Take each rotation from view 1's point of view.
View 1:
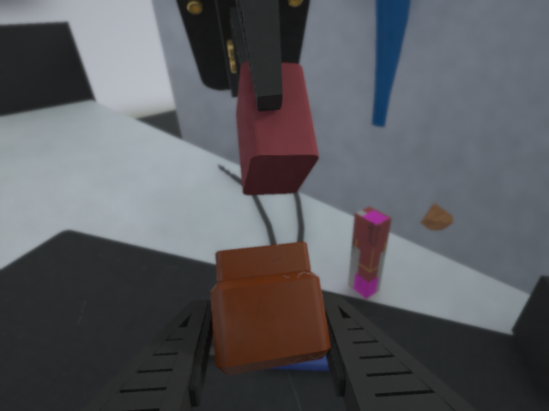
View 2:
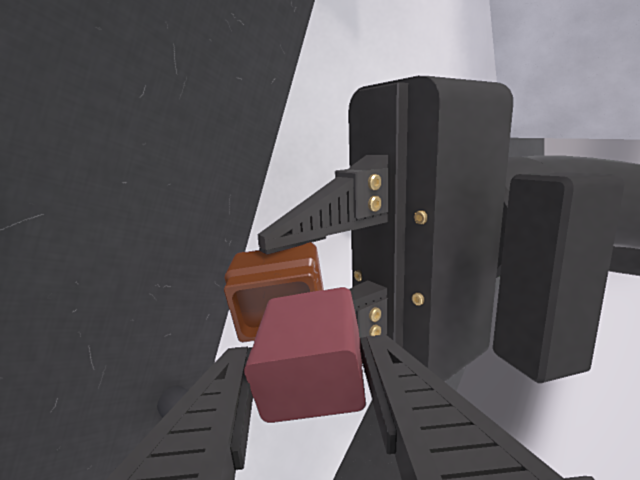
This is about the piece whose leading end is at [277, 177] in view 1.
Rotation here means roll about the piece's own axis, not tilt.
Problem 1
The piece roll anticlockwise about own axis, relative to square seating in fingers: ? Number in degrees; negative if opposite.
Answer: -9

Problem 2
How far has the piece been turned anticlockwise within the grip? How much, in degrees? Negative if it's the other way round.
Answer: -9
